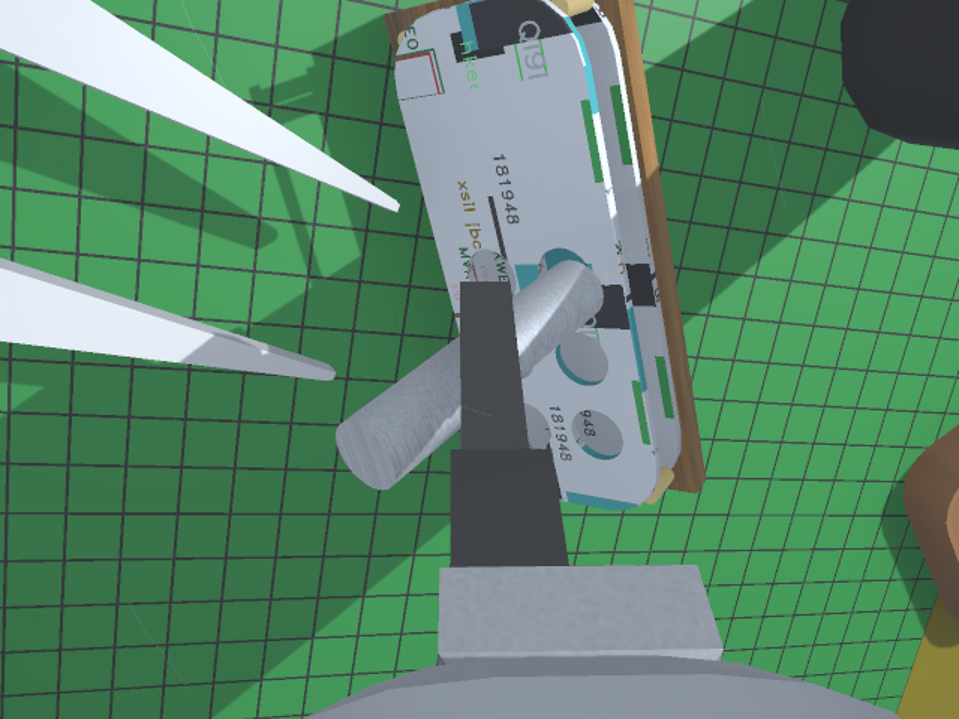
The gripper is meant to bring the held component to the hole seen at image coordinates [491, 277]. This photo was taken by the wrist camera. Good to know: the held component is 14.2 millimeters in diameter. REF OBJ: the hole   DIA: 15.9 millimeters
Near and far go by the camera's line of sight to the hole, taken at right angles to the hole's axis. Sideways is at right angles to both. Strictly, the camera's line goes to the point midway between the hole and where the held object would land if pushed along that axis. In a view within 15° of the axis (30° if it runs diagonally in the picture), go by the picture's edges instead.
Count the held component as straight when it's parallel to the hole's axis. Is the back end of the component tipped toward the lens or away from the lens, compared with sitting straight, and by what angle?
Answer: Away from the lens, 4°
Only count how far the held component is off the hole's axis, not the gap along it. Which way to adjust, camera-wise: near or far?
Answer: Far.
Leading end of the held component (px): [576, 289]
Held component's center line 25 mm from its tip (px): [511, 340]
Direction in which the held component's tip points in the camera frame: [0.61, -0.48, 0.64]
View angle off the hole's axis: 42°
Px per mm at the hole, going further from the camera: 2.8
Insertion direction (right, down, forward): [0.57, -0.44, 0.69]
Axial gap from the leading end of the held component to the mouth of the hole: 19.3 mm
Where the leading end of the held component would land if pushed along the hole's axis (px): [615, 258]
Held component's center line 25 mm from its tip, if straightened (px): [516, 336]
